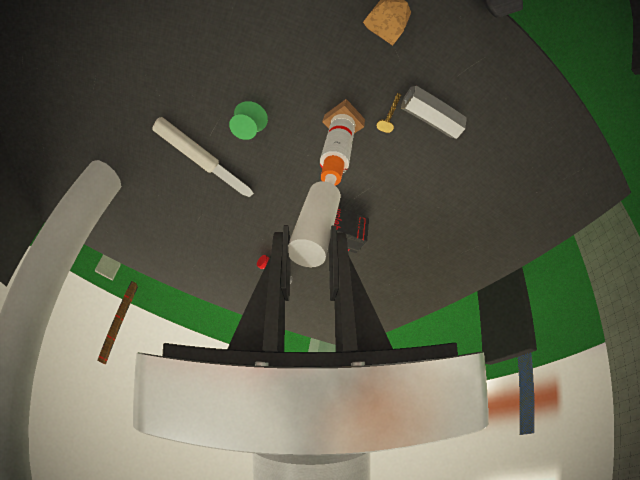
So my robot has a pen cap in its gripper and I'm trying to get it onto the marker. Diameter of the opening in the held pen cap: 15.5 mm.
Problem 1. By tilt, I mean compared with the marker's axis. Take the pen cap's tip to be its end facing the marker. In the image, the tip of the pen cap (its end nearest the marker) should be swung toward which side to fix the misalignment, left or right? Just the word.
left
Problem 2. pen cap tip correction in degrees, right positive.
-2.6
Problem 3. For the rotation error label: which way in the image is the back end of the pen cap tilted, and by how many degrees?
Left, 2.6°
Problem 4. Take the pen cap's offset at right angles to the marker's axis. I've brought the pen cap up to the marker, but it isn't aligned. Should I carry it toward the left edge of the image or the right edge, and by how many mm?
The right edge, 1 mm
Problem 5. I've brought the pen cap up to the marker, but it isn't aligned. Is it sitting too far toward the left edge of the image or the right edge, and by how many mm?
The left edge, 1 mm
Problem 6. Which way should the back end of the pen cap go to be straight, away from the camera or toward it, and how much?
Away from the camera, 8.5 degrees.
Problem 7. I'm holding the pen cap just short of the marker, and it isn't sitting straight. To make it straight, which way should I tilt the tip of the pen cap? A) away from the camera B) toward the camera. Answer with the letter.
B
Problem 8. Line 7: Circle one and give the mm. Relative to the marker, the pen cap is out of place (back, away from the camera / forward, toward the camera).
Forward, toward the camera, 6 mm
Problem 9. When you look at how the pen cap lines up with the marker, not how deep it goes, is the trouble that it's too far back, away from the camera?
No
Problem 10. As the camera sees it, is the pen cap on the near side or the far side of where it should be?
the near side
